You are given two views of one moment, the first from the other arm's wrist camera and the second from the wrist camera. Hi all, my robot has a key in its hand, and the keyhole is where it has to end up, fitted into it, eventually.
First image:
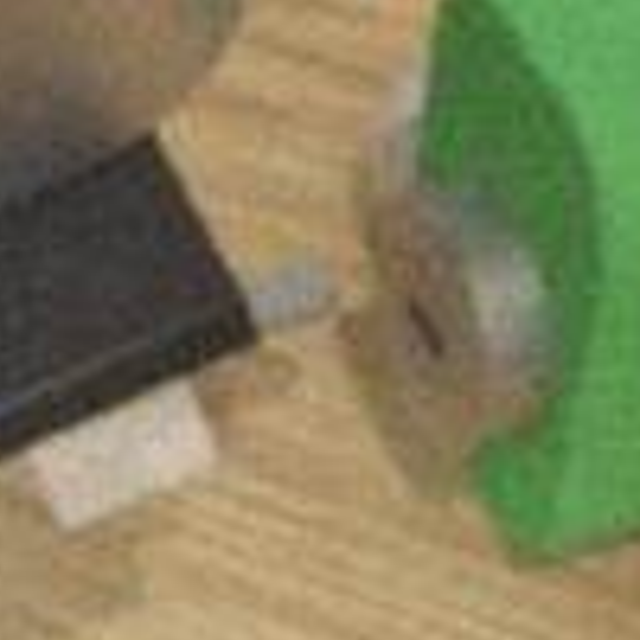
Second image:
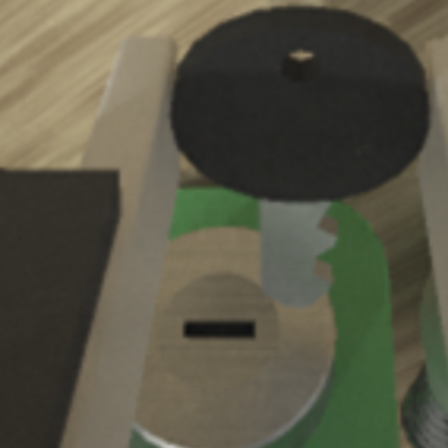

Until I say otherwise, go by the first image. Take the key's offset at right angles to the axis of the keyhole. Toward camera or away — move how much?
6.5 mm toward the camera.
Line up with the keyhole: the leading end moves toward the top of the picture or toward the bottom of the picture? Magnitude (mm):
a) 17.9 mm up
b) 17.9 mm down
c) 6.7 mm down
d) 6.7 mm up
c
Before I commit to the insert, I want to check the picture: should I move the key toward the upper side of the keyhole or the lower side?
Move it toward the lower side in the picture.
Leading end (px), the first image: (332, 282)
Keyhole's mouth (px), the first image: (425, 327)
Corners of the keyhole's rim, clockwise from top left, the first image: (410, 291), (443, 346), (441, 362), (408, 307)
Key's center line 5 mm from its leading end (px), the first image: (287, 293)
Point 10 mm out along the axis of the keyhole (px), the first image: (334, 349)
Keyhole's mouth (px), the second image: (219, 329)
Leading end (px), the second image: (297, 298)
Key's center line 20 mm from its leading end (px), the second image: (299, 190)
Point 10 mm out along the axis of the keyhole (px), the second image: (216, 280)
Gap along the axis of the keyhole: 6.5 mm
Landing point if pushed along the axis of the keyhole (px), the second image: (297, 329)
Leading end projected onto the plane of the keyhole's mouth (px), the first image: (390, 268)
